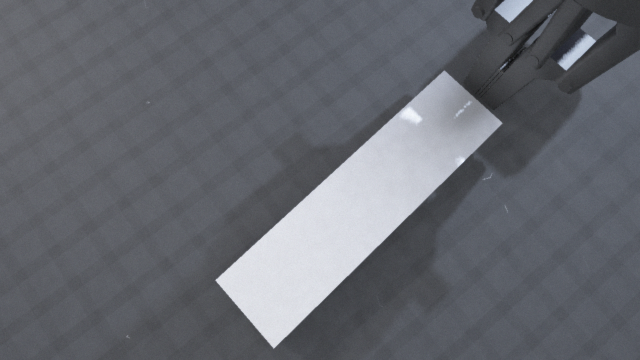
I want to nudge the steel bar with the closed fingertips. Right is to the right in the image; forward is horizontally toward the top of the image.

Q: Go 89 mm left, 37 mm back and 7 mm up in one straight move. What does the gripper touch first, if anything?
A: The steel bar
